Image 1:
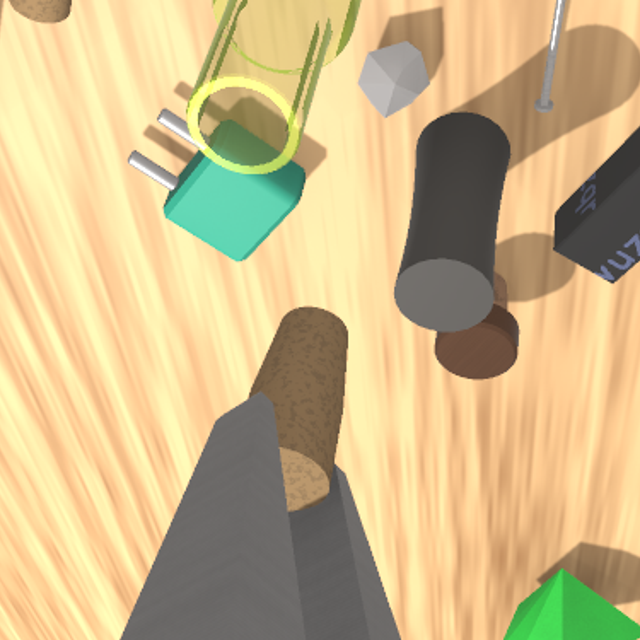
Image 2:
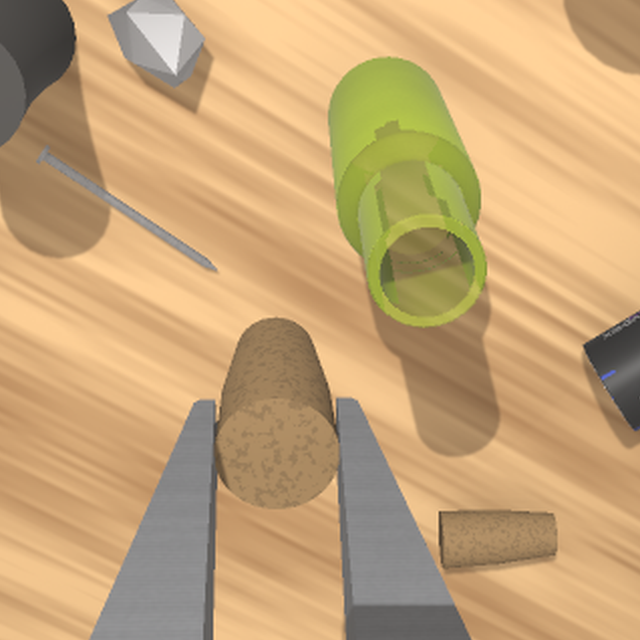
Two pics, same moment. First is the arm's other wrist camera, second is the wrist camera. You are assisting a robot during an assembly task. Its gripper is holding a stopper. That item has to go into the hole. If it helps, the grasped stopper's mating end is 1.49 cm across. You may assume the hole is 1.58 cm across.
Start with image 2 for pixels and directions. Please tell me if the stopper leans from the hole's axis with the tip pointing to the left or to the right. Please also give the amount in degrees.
1.1 degrees left
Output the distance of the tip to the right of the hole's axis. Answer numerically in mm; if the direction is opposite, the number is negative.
-24.9
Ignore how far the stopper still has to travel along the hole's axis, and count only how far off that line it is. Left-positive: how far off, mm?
24.9 mm
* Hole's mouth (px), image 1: (243, 127)
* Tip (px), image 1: (314, 332)
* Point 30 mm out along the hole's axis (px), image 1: (203, 246)
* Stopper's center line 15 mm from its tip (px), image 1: (297, 398)
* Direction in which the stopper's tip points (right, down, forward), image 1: [0.17, -0.78, 0.61]
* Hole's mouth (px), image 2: (427, 273)
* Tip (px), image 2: (275, 353)
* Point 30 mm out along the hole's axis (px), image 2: (446, 346)
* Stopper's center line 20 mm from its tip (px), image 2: (276, 415)
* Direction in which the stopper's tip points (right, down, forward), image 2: [-0.04, -0.47, 0.88]
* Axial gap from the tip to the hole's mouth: 27.7 mm
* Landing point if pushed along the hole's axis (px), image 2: (277, 285)
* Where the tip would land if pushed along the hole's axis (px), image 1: (339, 222)
